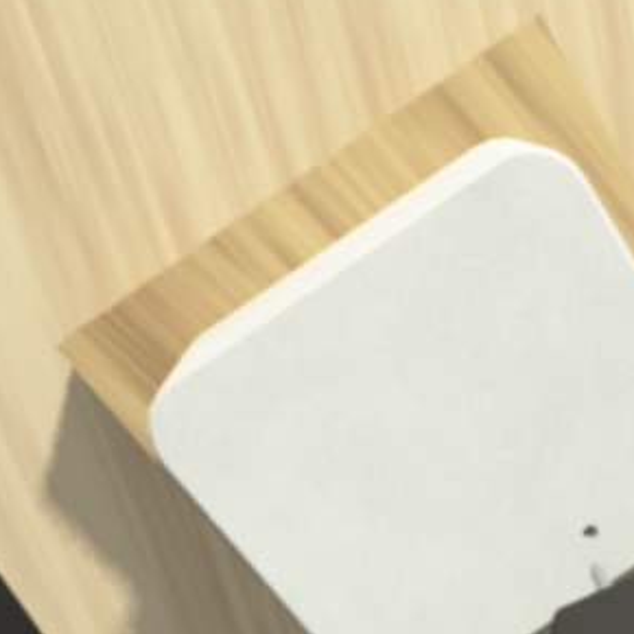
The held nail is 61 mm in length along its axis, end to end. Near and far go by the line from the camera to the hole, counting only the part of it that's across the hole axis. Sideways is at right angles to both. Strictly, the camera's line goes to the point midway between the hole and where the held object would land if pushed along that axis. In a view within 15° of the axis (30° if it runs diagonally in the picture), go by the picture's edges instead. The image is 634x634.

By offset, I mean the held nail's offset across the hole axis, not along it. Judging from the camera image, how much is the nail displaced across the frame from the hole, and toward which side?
1.7 mm toward the left
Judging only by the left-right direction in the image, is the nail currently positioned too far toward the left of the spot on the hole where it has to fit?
Yes
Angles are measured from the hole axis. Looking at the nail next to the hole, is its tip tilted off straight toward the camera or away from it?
Its tip is tilted off away from the camera.
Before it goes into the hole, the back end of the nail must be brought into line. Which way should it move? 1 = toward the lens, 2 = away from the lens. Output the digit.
2
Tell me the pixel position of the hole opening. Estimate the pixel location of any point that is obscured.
(590, 532)
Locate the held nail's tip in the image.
(593, 563)
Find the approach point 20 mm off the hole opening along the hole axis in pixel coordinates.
(618, 586)
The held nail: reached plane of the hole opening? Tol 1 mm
no
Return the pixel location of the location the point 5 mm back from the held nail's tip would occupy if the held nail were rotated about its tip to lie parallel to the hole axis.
(600, 577)
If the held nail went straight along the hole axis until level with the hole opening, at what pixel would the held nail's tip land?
(580, 537)
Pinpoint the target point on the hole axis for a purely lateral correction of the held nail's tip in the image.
(604, 559)
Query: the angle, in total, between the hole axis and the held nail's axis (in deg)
5
